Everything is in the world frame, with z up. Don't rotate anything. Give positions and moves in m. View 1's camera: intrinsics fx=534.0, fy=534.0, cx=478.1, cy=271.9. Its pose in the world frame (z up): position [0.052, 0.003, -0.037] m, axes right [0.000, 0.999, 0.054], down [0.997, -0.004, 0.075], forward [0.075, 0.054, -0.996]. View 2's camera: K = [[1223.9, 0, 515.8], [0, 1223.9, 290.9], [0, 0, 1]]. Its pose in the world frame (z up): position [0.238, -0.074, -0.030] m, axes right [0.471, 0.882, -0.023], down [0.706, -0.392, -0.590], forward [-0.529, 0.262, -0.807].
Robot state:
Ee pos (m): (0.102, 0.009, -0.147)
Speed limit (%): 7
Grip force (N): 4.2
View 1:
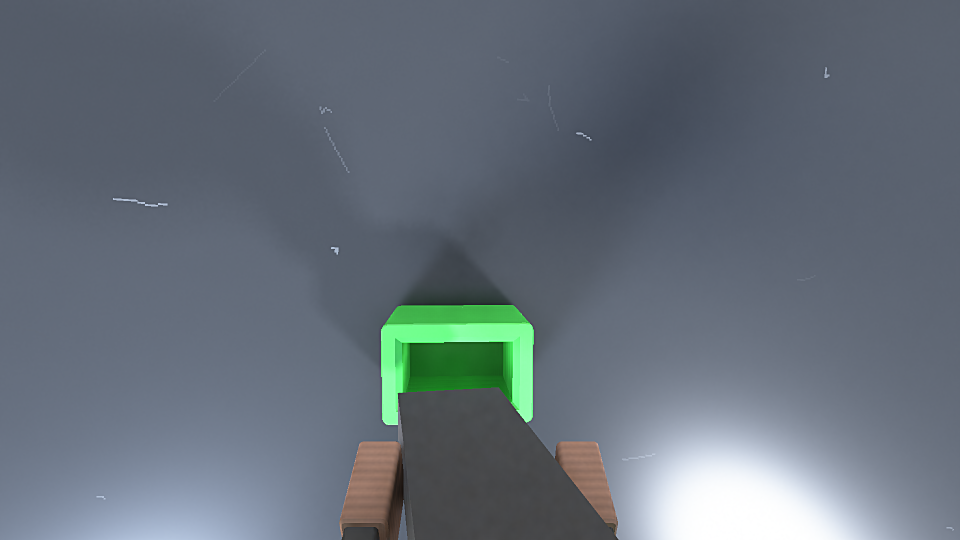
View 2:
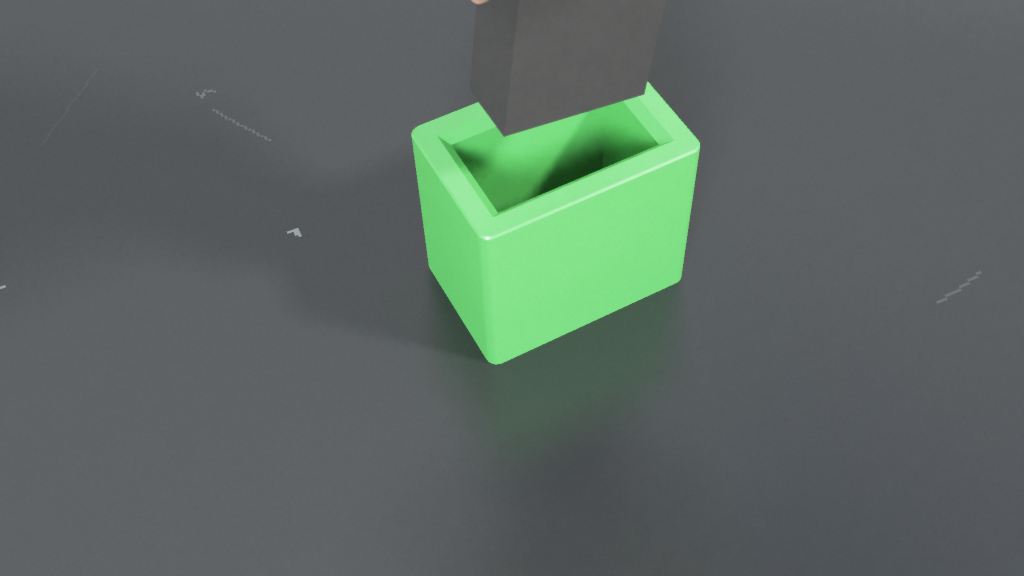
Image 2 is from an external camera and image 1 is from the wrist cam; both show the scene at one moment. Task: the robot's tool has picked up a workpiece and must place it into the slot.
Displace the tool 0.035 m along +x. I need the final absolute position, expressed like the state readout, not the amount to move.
(0.137, 0.009, -0.147)
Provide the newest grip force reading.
4.2 N
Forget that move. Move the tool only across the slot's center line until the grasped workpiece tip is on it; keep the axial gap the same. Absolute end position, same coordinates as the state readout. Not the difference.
(0.096, 0.012, -0.147)
